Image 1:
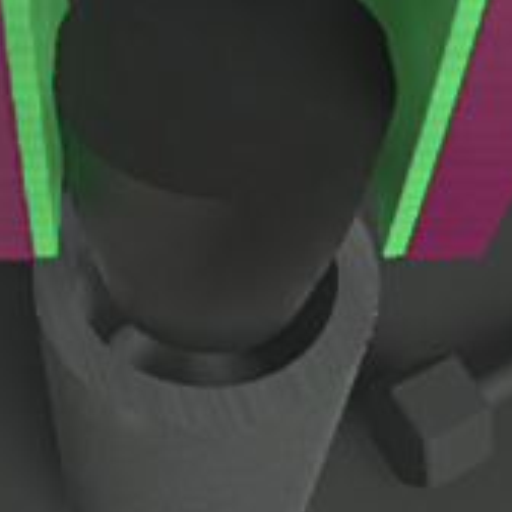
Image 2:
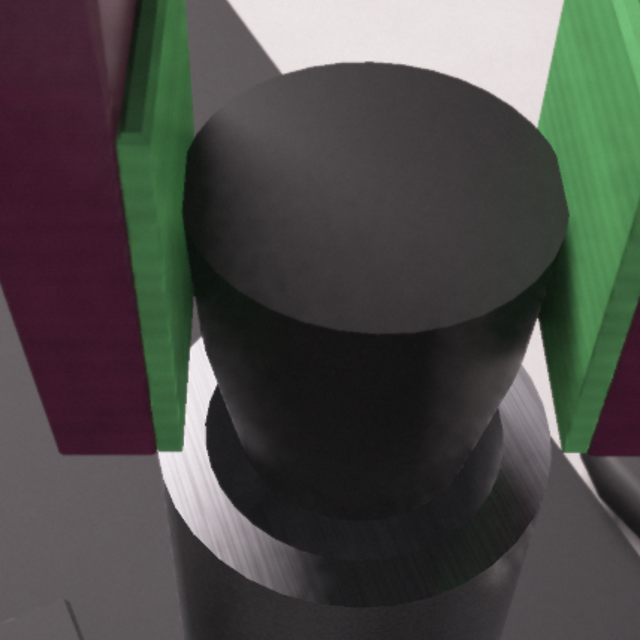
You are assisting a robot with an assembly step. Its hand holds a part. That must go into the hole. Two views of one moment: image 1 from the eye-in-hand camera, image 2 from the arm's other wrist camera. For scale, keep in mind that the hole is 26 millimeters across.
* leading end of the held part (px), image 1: (207, 262)
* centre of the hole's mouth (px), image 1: (207, 269)
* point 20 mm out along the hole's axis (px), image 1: (219, 136)
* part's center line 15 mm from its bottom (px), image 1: (216, 165)
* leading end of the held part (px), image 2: (355, 418)
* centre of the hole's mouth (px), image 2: (354, 426)
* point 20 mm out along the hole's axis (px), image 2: (366, 272)
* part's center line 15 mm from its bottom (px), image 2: (364, 305)
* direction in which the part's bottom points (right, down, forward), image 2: [-0.01, 0.67, 0.75]
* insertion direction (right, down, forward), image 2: [-0.01, 0.67, 0.75]
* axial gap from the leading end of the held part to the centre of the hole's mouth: 1 mm
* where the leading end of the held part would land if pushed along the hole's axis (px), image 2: (354, 426)
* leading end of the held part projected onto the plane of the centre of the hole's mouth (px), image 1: (206, 269)

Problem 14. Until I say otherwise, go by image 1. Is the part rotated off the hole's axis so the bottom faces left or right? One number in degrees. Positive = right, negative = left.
0

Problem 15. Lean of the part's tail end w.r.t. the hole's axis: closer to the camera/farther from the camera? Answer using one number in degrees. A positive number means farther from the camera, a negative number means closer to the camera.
0
